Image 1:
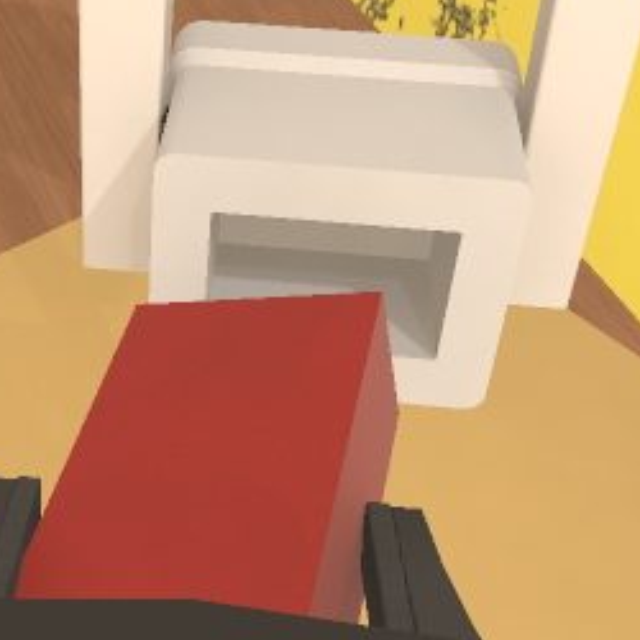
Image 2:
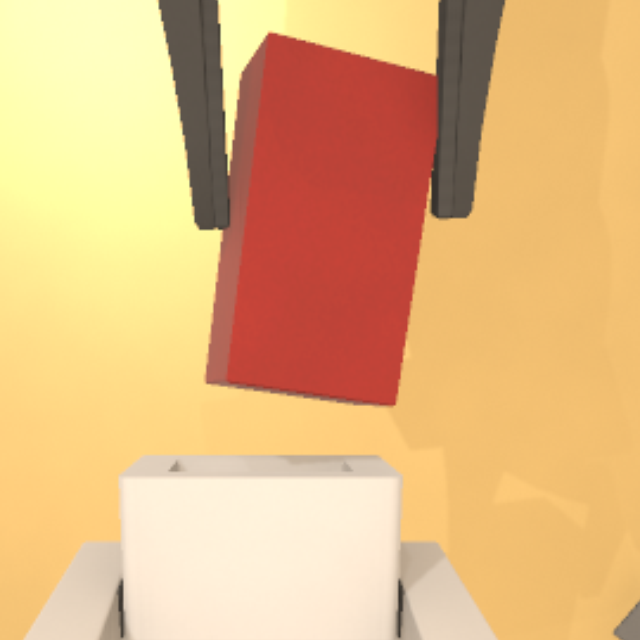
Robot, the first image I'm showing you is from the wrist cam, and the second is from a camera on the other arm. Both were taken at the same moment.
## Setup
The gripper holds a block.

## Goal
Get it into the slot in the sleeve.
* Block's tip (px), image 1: (268, 357)
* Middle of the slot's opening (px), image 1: (326, 288)
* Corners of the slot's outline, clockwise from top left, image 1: (211, 211), (462, 232), (435, 360), (202, 338)
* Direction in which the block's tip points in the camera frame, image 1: [0.26, -0.68, 0.68]
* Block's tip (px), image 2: (297, 395)
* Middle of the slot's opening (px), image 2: (260, 465)
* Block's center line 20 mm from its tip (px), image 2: (314, 268)
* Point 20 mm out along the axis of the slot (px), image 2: (260, 338)
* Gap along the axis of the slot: 0.0111 m
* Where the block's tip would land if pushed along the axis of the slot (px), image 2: (296, 462)
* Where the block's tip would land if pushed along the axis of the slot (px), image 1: (273, 305)
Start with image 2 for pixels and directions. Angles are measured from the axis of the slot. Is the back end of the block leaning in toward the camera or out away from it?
away
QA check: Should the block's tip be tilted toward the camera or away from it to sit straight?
The tip should be tilted 4° away from the camera.
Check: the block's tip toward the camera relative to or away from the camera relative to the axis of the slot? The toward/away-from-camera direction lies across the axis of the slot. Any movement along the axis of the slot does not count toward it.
Away
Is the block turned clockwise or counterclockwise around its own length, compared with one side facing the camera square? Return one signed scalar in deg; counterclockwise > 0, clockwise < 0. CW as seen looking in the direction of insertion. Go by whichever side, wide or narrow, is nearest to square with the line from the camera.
+17
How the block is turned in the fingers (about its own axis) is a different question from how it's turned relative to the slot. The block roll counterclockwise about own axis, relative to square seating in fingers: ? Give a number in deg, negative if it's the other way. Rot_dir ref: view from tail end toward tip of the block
+15
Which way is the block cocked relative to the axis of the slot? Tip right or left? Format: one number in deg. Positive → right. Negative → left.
-7
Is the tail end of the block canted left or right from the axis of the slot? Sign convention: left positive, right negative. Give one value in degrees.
-7
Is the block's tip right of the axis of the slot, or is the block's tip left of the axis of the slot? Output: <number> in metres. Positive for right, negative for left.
+0.0059
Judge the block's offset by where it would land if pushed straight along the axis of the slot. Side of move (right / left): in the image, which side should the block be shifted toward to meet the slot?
Left
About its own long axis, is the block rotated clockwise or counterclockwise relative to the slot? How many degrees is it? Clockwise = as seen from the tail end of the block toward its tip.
15° counterclockwise
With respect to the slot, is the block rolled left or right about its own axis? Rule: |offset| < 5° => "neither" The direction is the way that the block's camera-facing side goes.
Right
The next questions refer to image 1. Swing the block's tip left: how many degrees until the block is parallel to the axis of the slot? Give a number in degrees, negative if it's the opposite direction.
+8
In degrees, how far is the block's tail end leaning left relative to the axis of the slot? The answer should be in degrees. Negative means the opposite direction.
+8
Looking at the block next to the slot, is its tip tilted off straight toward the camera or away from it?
Its tip is tilted off toward the camera.
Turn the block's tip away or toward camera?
away
